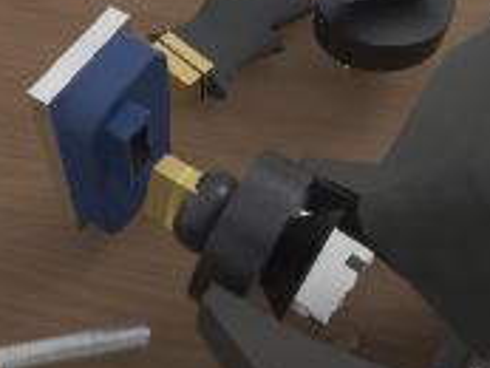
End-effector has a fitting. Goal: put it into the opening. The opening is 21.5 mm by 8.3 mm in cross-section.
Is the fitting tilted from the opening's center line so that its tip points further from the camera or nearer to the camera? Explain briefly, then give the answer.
If it were straight, the fitting would be seen about 72° from end-on
It's seen about 77° from end-on
Its tail end leans 77 - 72 = 5° further from the camera, so its tip points nearer to the camera
Answer: nearer

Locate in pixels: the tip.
(155, 181)

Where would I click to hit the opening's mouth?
(140, 151)

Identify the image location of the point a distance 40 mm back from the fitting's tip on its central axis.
(284, 256)

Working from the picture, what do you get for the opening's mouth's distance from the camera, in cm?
21.1 cm

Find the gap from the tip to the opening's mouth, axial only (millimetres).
9.1 mm

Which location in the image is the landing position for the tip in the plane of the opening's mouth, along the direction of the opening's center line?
(127, 165)

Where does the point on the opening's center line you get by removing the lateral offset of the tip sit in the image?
(167, 166)
